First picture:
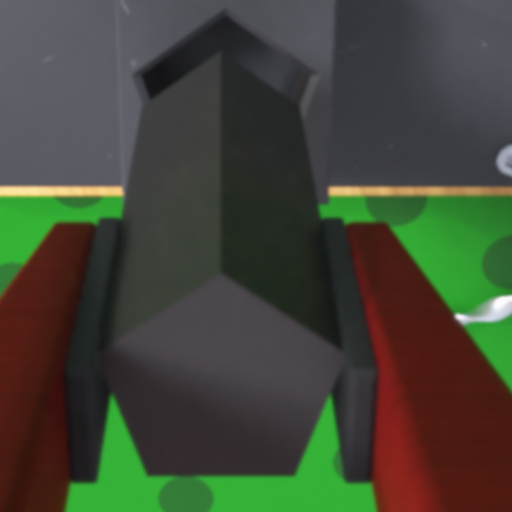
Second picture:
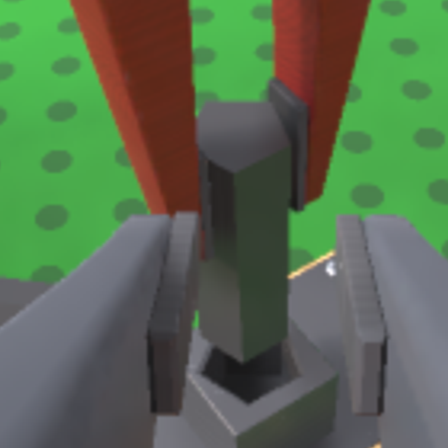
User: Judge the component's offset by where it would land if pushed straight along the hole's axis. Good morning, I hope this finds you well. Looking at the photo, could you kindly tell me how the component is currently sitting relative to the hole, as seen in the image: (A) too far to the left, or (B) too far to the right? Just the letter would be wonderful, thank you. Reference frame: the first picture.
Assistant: A
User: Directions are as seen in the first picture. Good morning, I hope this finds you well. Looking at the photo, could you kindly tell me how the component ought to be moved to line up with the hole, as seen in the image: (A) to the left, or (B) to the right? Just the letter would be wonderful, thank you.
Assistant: B
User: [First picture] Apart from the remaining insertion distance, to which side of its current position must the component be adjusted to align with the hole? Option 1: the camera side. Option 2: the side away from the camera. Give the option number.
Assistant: 2
